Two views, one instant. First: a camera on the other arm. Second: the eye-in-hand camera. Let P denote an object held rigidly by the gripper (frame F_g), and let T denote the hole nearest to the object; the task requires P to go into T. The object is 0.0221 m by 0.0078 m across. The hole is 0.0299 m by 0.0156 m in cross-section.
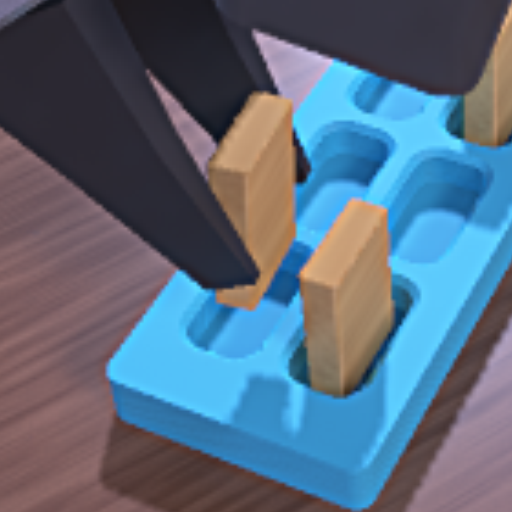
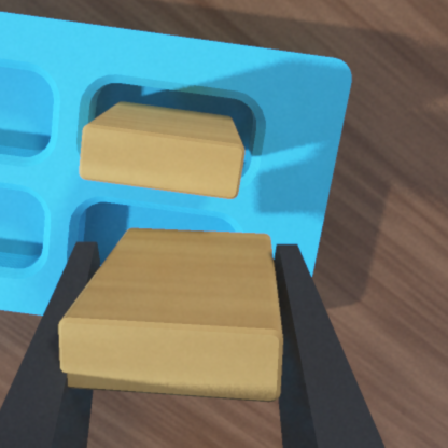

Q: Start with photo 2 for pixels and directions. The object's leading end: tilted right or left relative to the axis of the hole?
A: Right
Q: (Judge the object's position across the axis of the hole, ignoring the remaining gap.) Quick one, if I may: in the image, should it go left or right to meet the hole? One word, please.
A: left
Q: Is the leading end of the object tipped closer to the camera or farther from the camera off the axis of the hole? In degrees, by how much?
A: Farther, 1°
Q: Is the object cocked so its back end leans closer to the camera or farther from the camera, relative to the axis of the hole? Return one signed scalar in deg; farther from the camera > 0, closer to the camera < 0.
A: -1
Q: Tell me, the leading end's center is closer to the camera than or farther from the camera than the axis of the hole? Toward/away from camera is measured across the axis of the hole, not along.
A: Closer
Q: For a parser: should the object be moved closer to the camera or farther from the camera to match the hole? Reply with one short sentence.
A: It should be moved farther from the camera.
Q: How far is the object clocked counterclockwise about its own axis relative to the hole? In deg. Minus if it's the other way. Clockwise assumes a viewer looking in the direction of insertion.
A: 7
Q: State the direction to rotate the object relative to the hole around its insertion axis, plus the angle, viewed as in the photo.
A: clockwise, 7°
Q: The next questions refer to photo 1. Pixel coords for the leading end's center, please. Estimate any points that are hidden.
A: (256, 268)
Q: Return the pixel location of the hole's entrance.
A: (249, 293)
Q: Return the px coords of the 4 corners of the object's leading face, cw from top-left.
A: (259, 227), (294, 236), (252, 311), (216, 302)
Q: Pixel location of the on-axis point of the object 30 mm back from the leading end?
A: (250, 141)
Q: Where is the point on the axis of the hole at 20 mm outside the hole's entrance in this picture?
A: (239, 221)
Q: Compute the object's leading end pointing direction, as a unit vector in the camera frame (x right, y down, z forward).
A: [0.03, 0.78, 0.63]
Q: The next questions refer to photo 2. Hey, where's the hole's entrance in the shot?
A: (155, 251)
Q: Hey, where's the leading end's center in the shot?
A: (197, 254)
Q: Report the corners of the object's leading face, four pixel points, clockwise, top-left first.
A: (129, 229), (268, 235), (266, 278), (129, 271)
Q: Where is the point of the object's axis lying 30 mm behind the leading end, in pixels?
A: (171, 349)
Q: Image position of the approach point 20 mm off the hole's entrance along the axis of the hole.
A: (145, 298)
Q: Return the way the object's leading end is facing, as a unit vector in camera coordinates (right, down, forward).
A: [0.11, -0.22, 0.97]
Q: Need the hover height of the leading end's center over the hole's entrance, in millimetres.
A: 17.2 mm
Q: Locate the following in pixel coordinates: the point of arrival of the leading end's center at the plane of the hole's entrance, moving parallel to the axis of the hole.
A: (198, 220)
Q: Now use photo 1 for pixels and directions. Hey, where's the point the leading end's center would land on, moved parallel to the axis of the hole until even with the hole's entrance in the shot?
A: (264, 330)
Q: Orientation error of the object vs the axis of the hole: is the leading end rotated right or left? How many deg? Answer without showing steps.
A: Left, 4°
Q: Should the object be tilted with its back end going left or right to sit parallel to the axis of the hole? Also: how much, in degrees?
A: Left, 4°
